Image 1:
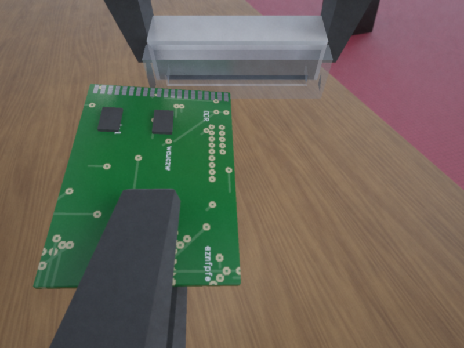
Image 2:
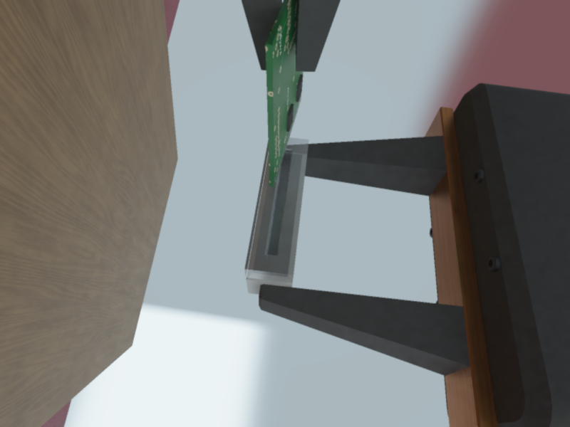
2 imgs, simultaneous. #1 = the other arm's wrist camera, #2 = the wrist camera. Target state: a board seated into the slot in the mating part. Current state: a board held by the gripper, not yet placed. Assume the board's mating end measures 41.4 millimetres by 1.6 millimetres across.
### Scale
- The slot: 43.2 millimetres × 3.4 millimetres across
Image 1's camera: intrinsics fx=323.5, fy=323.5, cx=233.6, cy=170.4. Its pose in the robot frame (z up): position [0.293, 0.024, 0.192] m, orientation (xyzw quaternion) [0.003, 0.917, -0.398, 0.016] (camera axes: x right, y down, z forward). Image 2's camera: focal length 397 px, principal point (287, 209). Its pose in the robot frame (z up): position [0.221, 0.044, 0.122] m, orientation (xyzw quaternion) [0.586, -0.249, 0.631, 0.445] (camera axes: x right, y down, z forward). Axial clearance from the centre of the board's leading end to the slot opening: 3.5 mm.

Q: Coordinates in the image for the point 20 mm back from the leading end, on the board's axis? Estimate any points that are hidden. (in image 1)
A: (156, 141)

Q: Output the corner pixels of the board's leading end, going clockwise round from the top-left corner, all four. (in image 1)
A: (91, 83), (229, 92), (229, 95), (92, 87)

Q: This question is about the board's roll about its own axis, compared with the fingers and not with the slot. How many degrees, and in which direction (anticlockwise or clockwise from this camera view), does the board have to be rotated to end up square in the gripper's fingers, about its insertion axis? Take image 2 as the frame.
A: 13.1°, anticlockwise

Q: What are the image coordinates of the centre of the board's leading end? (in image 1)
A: (162, 89)

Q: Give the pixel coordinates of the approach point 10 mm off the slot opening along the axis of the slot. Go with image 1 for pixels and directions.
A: (237, 103)

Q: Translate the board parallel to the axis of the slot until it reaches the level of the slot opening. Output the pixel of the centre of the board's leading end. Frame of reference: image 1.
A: (163, 81)

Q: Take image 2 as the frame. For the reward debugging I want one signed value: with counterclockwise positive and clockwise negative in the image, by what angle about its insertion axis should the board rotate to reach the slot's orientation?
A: 7.2°

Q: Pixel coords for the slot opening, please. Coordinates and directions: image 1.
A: (237, 80)

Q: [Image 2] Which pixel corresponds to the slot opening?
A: (280, 197)

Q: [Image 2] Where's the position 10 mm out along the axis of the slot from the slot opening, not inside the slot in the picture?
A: (280, 180)

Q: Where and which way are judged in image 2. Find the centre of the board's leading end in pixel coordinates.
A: (286, 140)

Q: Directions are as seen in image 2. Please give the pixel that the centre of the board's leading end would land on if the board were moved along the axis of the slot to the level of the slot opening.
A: (285, 146)

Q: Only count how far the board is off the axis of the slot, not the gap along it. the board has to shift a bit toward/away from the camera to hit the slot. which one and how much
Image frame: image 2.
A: toward, 22.7 mm

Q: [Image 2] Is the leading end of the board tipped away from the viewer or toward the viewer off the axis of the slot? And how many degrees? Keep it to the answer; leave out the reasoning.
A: Away, 2.6°

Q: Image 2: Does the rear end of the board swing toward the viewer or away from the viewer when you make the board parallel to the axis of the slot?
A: Away

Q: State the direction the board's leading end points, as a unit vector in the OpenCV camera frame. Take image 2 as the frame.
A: [-0.03, 0.48, 0.88]

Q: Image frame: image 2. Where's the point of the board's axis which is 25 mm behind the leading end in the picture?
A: (288, 90)

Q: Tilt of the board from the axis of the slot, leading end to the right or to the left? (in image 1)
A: Left

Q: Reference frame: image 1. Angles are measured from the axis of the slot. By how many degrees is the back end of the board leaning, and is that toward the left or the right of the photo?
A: 2.6°, toward the right.

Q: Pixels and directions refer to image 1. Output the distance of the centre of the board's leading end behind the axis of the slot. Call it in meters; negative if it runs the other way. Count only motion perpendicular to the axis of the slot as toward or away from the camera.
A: 0.0040

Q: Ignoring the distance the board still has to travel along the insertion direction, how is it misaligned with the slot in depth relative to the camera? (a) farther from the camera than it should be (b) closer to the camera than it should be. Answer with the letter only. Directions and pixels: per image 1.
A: a
